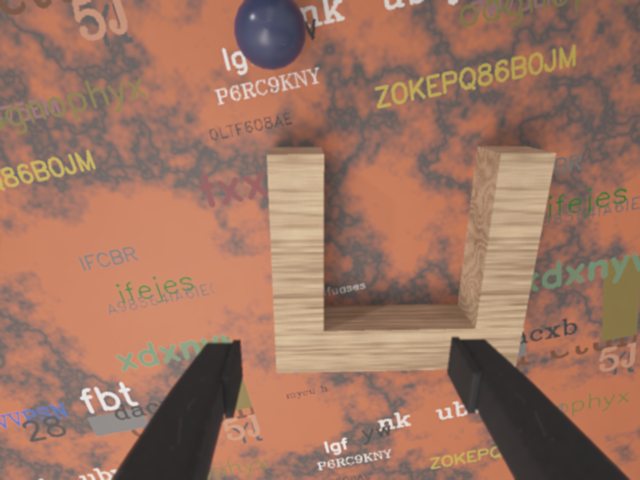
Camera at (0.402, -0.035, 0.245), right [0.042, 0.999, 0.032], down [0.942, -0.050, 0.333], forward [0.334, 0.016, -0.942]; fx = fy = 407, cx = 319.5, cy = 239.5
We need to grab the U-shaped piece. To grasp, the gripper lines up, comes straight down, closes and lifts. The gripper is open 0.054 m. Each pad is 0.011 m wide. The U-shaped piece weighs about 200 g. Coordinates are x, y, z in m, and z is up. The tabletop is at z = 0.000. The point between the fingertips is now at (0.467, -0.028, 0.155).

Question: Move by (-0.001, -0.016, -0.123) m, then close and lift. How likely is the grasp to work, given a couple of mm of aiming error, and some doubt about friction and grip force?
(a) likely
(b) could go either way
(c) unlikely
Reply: b
